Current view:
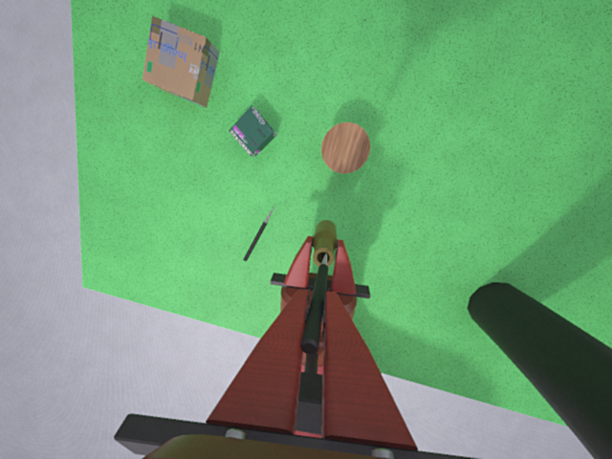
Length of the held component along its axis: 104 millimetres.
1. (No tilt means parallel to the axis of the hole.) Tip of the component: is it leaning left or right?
Right.
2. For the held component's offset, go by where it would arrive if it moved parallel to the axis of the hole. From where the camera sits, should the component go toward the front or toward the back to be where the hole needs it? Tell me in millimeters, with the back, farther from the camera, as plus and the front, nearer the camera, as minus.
+4.1 mm
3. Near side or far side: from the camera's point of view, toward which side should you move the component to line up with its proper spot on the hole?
Far side
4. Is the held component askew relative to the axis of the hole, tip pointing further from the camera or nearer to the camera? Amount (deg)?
0°
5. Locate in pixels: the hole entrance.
(323, 257)
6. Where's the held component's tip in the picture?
(326, 254)
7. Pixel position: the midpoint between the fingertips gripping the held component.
(316, 299)
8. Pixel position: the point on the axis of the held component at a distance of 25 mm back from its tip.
(323, 265)
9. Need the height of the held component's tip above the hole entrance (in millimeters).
1.1
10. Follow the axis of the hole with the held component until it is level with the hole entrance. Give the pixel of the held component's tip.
(326, 253)
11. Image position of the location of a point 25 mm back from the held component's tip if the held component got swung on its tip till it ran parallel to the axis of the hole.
(325, 266)
